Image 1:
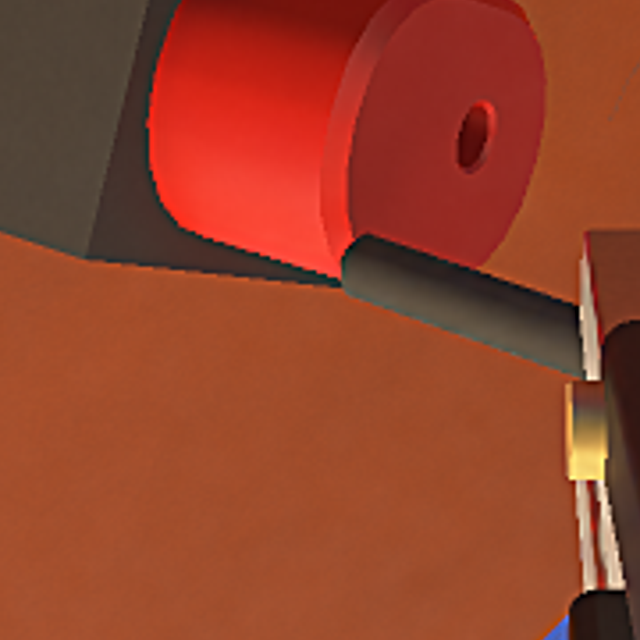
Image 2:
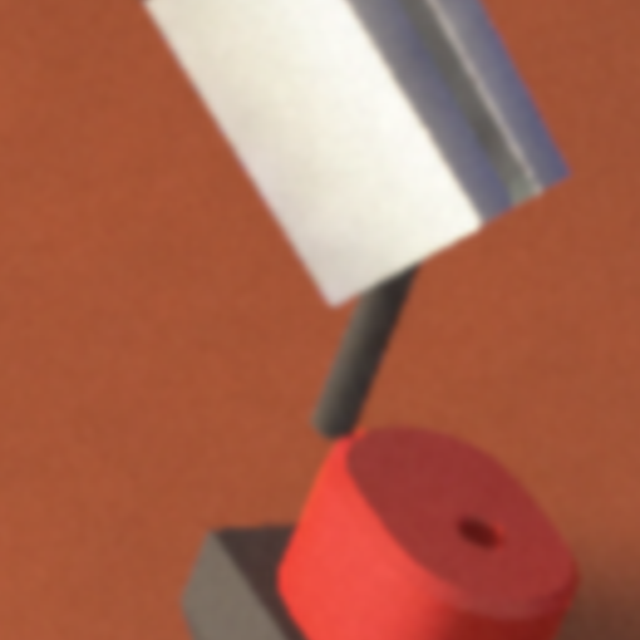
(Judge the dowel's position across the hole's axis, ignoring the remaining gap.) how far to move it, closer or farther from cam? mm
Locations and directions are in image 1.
farther, 14.8 mm

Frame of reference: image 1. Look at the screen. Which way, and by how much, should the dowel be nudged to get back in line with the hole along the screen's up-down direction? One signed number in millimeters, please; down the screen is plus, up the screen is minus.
-11.0 mm

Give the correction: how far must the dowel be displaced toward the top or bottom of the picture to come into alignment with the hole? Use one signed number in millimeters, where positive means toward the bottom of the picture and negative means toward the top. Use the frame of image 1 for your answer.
-11.0 mm

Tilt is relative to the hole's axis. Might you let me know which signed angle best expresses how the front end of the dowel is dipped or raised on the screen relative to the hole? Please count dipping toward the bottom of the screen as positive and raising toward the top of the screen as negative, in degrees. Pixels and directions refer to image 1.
-1.9°

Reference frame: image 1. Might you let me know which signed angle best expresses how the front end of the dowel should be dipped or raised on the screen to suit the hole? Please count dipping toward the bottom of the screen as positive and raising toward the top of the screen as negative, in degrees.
+1.9°

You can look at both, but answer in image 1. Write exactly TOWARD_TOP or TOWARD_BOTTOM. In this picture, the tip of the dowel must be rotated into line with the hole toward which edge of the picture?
TOWARD_BOTTOM
